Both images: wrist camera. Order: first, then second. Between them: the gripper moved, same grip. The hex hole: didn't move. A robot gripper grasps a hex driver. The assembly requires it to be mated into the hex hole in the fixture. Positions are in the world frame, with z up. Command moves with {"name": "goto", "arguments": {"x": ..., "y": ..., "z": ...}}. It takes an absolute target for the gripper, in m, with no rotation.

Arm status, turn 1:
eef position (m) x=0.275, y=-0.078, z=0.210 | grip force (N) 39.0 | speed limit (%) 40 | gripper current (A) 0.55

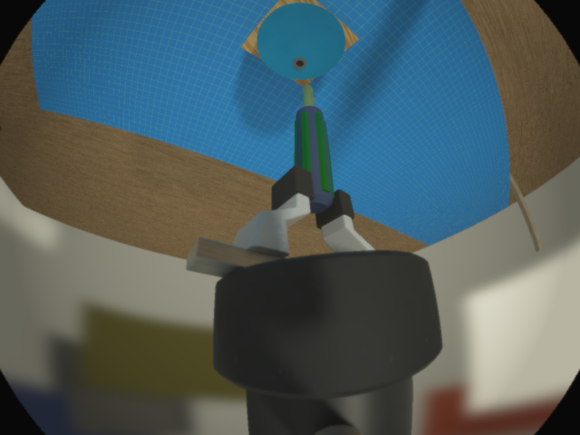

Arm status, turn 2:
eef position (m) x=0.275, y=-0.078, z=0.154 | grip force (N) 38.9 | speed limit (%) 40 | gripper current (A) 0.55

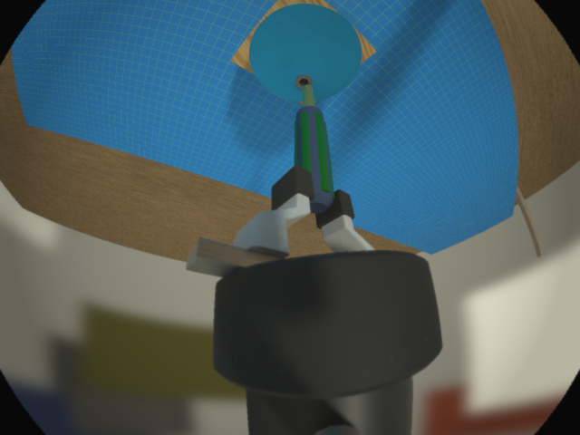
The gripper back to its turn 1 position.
{"name": "goto", "arguments": {"x": 0.275, "y": -0.078, "z": 0.210}}
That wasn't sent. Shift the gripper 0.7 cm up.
{"name": "goto", "arguments": {"x": 0.275, "y": -0.078, "z": 0.161}}
